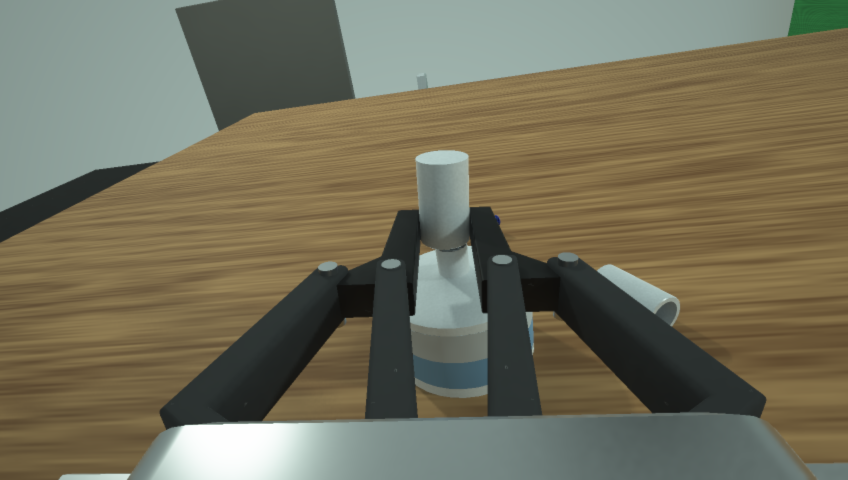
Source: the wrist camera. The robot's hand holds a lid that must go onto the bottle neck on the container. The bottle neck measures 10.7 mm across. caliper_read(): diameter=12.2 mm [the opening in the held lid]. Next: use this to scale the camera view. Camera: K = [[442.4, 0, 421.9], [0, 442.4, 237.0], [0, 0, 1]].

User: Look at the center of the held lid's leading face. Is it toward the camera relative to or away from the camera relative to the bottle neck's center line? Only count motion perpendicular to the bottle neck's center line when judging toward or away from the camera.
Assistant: Toward
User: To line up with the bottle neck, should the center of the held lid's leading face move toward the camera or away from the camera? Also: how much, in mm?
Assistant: Away, 1.6 mm
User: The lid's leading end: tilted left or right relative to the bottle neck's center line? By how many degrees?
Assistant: Left, 5°
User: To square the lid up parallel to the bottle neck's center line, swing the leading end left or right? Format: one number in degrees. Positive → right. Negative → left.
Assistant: 5
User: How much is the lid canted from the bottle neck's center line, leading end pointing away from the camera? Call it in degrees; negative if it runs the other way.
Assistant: -2
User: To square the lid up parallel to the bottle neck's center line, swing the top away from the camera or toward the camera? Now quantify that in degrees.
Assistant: Toward, 2°
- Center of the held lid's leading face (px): x=445, y=239
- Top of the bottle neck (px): x=450, y=243
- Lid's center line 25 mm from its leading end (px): x=442, y=164
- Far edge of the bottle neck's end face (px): x=449, y=236
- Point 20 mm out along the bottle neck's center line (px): x=442, y=187
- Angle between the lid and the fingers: 90°
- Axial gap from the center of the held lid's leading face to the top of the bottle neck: 2.8 mm
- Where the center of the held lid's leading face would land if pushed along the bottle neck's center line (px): x=446, y=246
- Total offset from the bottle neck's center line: 2.2 mm
